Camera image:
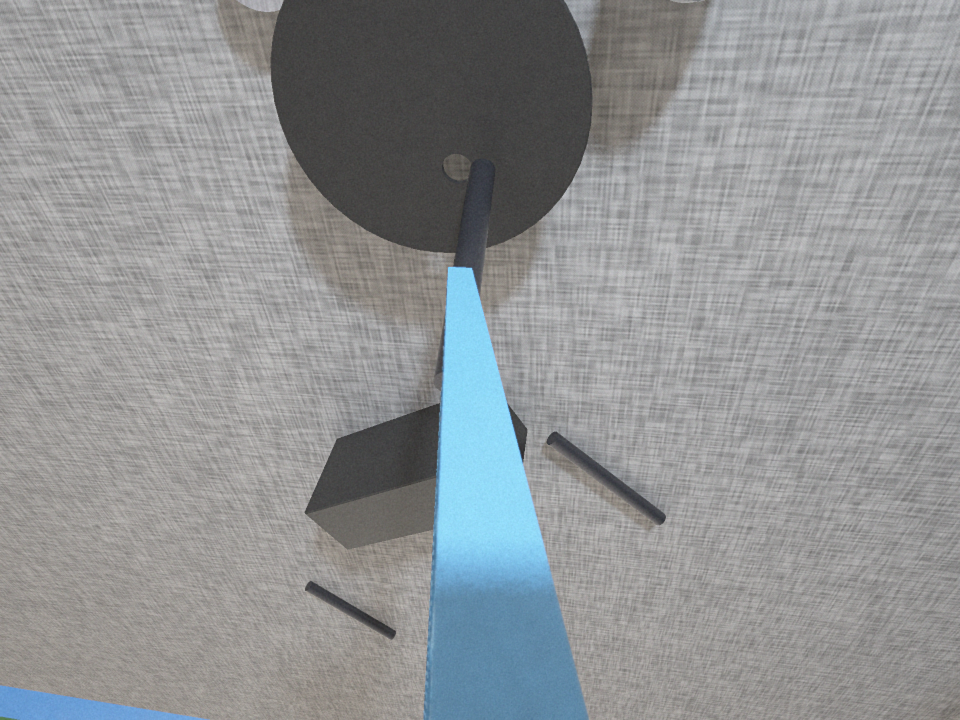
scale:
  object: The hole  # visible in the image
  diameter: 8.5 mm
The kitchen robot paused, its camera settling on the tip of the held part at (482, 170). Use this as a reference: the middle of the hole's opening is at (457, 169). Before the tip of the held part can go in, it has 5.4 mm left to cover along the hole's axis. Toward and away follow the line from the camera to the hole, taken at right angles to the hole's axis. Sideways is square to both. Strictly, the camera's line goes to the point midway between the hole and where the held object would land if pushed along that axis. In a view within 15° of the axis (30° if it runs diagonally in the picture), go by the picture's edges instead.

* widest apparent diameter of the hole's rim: 32 px
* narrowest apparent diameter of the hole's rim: 29 px
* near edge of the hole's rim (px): (462, 155)
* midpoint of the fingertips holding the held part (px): (457, 304)
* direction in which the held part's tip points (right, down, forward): [0.08, -0.75, 0.65]
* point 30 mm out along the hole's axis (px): (433, 223)
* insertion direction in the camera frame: [0.16, -0.65, 0.74]
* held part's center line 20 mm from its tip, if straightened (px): (469, 206)
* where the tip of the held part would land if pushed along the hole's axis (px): (485, 161)

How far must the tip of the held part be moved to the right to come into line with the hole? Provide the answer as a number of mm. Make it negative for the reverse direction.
-6.3

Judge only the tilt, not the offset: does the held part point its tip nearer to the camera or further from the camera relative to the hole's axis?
nearer

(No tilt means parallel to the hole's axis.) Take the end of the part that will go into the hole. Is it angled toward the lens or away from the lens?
Toward the lens

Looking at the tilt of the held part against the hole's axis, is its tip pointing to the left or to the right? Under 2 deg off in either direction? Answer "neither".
left

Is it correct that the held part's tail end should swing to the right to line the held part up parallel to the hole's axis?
no

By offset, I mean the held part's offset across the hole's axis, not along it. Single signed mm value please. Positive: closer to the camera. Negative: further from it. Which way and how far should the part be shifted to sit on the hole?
-5.3
